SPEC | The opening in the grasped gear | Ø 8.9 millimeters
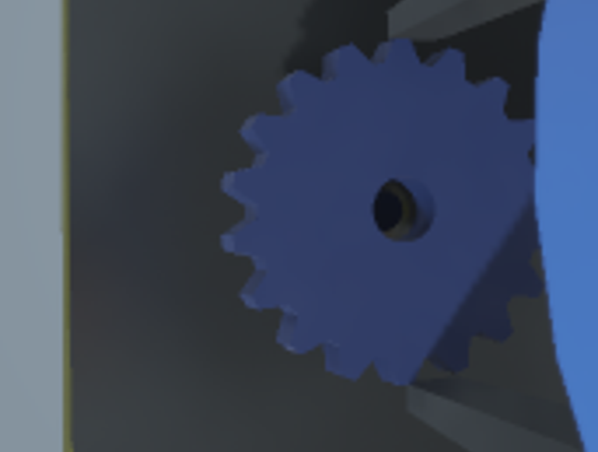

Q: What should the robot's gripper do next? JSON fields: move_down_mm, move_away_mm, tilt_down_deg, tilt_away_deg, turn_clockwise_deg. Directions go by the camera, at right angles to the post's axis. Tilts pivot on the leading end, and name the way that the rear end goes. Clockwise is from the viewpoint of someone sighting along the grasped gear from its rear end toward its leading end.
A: {"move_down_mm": 0.0, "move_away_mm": 0.0, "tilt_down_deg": 0, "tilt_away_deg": -1, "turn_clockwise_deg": 0}
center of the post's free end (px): x=383, y=210
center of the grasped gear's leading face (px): x=386, y=210
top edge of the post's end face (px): x=382, y=190
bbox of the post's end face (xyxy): [363, 190, 402, 231]
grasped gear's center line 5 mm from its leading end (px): x=398, y=209
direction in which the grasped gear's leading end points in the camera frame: [-0.39, 0.09, 0.92]
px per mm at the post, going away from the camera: 6.8
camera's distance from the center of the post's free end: 17.5 cm
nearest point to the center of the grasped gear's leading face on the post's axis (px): x=386, y=210
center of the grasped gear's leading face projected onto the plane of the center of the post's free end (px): x=383, y=210
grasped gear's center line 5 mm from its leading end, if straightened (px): x=397, y=209
